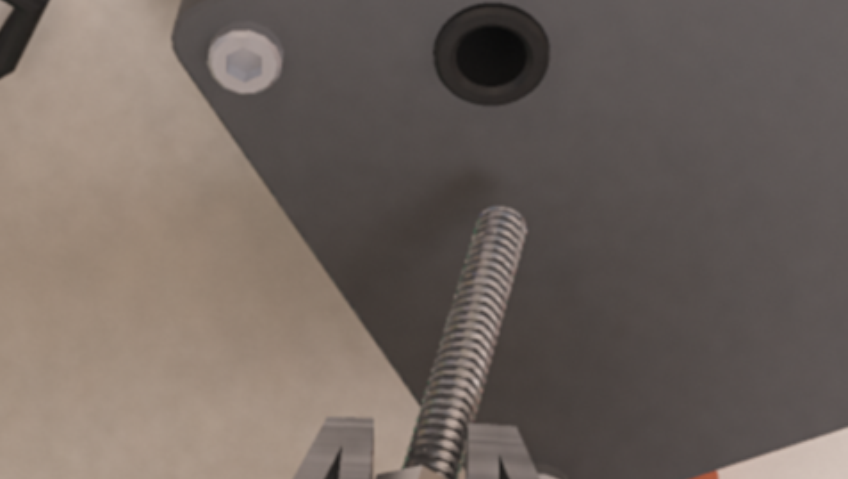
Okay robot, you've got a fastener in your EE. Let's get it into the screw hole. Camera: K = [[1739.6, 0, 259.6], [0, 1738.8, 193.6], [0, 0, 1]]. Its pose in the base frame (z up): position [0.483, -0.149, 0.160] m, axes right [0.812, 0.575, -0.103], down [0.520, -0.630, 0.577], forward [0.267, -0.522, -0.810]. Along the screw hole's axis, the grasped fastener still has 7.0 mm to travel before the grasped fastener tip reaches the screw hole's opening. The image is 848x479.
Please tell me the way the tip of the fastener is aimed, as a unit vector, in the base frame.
[0.09, 0.21, -0.97]
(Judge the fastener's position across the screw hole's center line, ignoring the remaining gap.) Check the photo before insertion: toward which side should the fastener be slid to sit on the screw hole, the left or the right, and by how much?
The left, 0.7 mm
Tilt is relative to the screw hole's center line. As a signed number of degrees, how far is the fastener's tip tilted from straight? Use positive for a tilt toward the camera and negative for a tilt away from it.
+6°
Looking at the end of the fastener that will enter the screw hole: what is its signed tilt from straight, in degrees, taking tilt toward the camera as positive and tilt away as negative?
6°
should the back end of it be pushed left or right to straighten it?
right
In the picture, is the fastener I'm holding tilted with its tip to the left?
No
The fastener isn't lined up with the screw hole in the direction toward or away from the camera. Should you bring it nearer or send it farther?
Nearer
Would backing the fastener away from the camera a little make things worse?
Yes
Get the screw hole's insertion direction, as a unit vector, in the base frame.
[0.00, 0.00, -1.00]
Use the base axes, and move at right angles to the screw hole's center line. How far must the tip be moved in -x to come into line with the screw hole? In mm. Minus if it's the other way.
7.5
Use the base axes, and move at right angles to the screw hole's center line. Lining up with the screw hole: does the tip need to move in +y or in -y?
+y
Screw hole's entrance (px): (491, 60)
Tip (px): (503, 222)
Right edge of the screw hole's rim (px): (527, 59)
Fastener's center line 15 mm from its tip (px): (463, 358)
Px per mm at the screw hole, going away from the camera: 11.0
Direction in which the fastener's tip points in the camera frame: [0.29, -0.65, 0.70]
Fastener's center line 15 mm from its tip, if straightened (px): (505, 346)
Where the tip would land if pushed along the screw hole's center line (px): (502, 172)
